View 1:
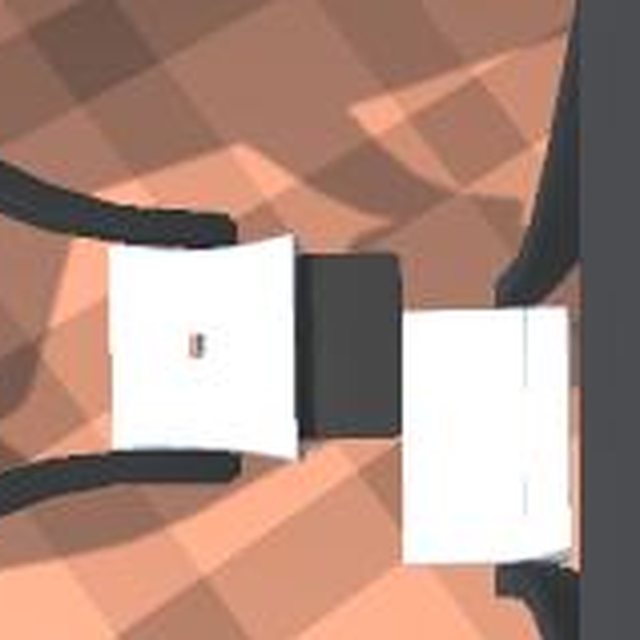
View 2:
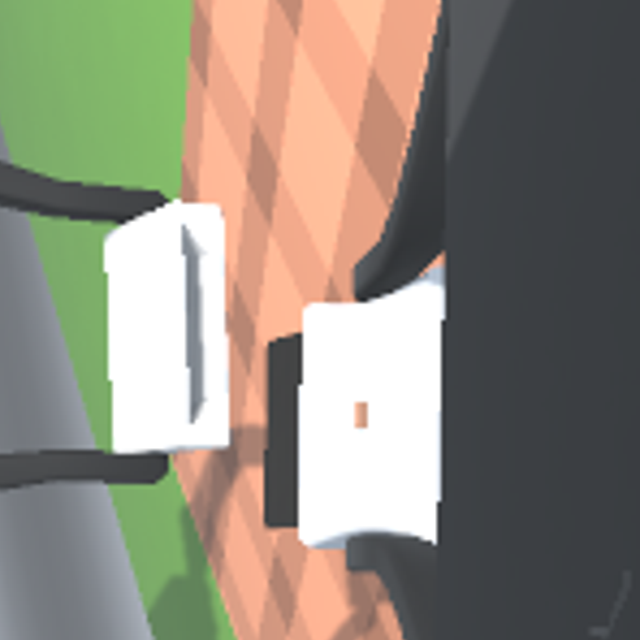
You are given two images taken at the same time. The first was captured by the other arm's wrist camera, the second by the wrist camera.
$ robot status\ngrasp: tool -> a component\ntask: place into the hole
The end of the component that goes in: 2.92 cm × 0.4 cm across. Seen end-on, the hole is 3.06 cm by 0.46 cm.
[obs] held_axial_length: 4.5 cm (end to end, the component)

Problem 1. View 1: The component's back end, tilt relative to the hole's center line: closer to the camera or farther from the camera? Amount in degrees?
2° closer
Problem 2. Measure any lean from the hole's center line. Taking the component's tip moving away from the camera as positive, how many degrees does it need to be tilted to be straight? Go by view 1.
-2°
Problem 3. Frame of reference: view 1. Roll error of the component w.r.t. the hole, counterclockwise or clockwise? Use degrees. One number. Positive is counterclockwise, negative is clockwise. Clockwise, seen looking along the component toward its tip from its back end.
-4
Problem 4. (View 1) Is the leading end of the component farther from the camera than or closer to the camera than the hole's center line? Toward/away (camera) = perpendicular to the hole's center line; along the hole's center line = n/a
Farther
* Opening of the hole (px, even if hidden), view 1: [405, 440]
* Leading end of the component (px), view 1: [402, 346]
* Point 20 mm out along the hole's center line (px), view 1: [272, 443]
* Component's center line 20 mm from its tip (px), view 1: [277, 350]
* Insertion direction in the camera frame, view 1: [1.00, -0.01, -0.10]
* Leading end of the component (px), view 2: [275, 436]
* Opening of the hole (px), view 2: [203, 325]
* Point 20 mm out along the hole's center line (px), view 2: [273, 304]
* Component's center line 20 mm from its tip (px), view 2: [347, 425]
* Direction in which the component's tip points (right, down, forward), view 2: [-0.51, -0.01, 0.86]
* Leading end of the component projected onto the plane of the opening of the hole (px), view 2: [270, 436]
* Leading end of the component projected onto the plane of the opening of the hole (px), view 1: [410, 346]
